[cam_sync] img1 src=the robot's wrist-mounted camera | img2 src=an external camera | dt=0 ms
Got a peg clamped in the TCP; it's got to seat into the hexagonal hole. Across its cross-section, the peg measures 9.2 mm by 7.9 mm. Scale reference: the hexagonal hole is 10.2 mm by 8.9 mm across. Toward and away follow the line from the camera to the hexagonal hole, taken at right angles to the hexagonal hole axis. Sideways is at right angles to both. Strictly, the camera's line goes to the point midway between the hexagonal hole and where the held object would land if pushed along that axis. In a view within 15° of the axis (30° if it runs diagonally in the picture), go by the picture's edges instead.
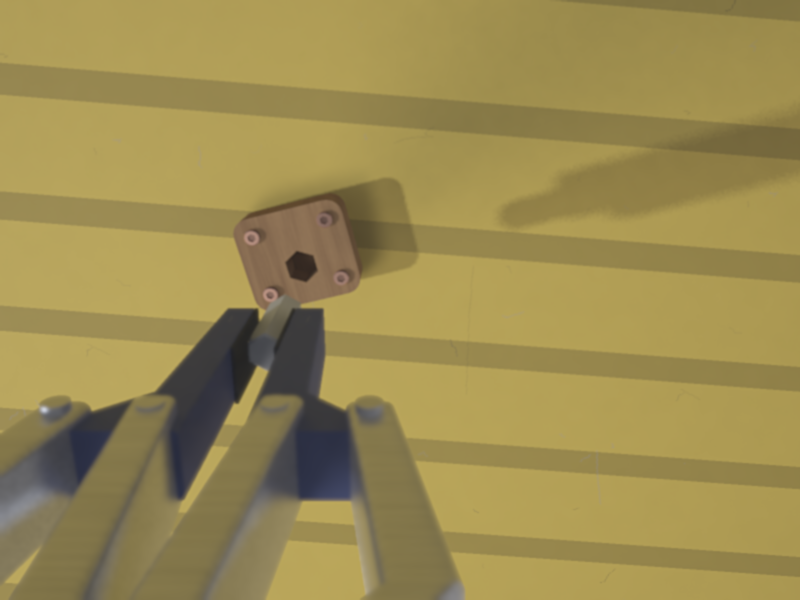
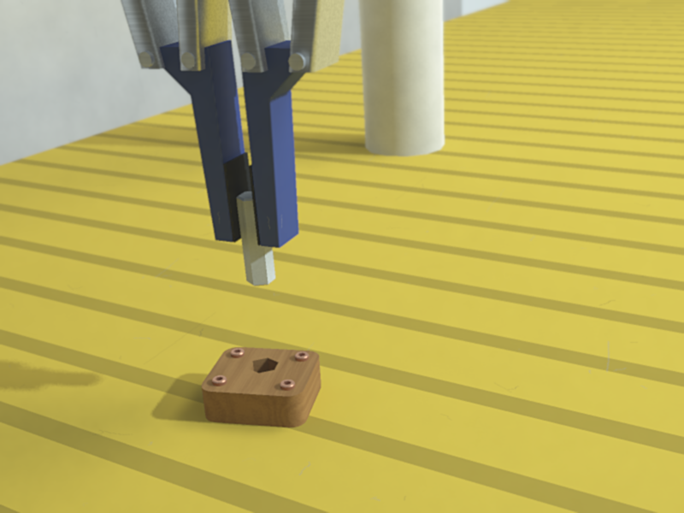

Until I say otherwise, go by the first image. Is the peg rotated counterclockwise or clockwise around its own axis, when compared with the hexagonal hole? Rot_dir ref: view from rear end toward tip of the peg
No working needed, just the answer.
Clockwise
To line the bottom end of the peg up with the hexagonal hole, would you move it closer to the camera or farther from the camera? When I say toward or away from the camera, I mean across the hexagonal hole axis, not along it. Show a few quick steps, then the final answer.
The first image: tip at (286, 310), hexagonal hole at (301, 266)
The second image: tip at (261, 281), hexagonal hole at (263, 365)
Let g be the gap along the axis, d the offset away from the first image's camera, and s the offset to the right in the first image
s ≈ 1.7 mm
In the first image it looks 12.0 mm out along the axis: 0.32 g + 0.95 d - 0.01 s = 12.0
In the second image it looks 26.4 mm out along the axis: 0.88 g + 0.23 d + 0.42 s = 26.4
Solving: g = 28.4 mm, d = 3.1 mm
Answer: Closer
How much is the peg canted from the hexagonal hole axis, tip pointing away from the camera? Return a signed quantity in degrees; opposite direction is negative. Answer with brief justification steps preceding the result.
If it were straight, the peg would be seen about 22° from end-on
It's seen about 21° from end-on
Its rear end leans 22 - 21 = 1° closer to the camera, so its tip points farther from the camera
Answer: 1
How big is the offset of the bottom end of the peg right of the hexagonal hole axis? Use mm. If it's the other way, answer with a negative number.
1.7
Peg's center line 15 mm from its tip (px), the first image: (276, 330)
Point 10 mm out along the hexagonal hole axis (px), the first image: (296, 276)
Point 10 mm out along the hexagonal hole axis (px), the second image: (260, 338)
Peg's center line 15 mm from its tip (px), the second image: (256, 237)
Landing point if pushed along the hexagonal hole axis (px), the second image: (268, 360)
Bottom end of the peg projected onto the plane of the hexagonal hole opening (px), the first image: (302, 277)
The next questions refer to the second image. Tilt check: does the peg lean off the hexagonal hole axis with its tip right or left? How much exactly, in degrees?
1° right
